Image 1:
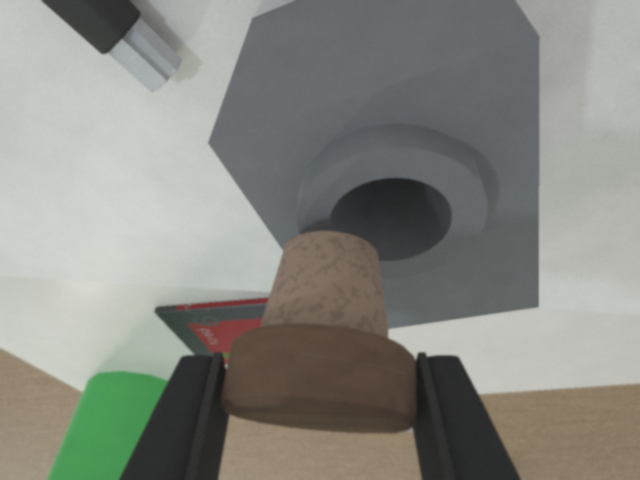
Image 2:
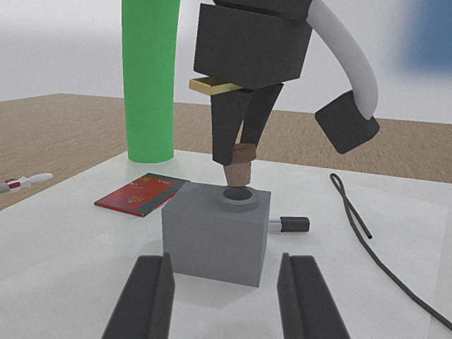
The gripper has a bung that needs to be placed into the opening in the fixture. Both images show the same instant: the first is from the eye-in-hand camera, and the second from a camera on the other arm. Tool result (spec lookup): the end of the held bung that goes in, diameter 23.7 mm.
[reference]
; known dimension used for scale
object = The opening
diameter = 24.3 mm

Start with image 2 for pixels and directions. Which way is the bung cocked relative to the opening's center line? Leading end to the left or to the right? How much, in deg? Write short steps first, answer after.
Leading end at [238, 183]
30 mm back along its center line: [235, 148]
If it were straight, that would be at [240, 149]
The difference has a component of 5.2 px to the left
At about 1.22 px/mm, that's 5.2 / 1.22 = 4.3 mm
Its back end leans asin(4.3 / 30) = 8° that way, so its leading end points to the right
So: Right, 8 degrees
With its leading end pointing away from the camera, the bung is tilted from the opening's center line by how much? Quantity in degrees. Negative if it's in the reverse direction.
-8
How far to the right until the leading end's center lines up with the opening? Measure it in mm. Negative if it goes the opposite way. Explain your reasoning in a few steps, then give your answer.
Leading end at [238, 183], opening at [237, 193]
Gap along the axis ≈ 3.8 mm
Pushed straight in, it lands at [238, 187]
Its miss has a component of 1.0 px to the right
Scale that way ≈ 1.2 px/mm
Offset = 1.0 / 1.2 = 0.8 mm
So: -0.8
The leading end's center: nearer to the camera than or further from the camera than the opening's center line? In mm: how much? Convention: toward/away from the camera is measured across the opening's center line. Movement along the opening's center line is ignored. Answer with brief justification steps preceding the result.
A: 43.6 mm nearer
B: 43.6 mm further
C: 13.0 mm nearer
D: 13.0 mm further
Image 2: leading end at [238, 183], opening at [237, 193]
Image 1: leading end at [330, 255], opening at [389, 223]
Let g be the gap along the axis, d the offset away from image 2's camera, and s the offset to the right in image 2
s ≈ 0.8 mm
In image 2 it looks 8.9 mm out along the axis: 0.91 g + 0.42 d = 8.9
In image 1 it looks -12.5 mm across the axis (right is positive): -0.94 d - 0.34 s = -12.5
Solving: g = 3.8 mm, d = 13.0 mm
So: D
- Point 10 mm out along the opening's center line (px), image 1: [393, 263]
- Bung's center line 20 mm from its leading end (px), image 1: [322, 352]
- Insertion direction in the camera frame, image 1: [0.04, -0.76, 0.65]
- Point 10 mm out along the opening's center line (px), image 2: [238, 182]
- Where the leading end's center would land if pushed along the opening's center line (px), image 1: [331, 241]
